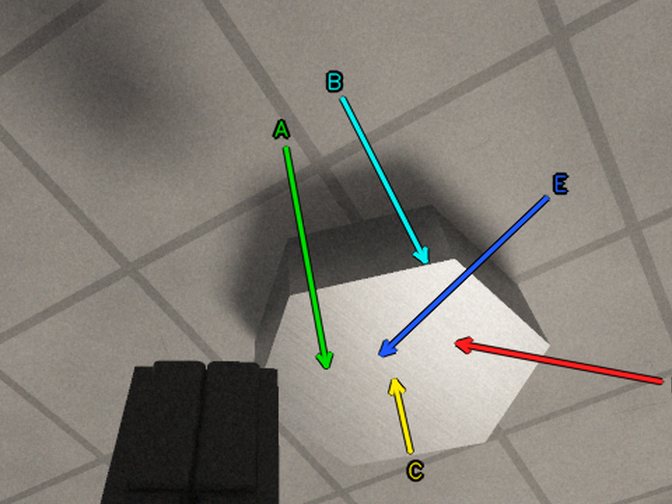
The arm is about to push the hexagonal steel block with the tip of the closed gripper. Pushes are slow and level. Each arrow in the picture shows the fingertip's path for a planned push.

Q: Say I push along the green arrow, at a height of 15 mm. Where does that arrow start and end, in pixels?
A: From (286, 148) to (326, 366)

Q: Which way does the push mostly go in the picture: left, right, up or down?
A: down

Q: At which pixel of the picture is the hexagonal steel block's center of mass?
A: (388, 343)

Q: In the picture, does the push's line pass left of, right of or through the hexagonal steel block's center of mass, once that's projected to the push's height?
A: Left of it

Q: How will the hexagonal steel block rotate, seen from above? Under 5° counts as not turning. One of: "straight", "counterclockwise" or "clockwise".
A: counterclockwise
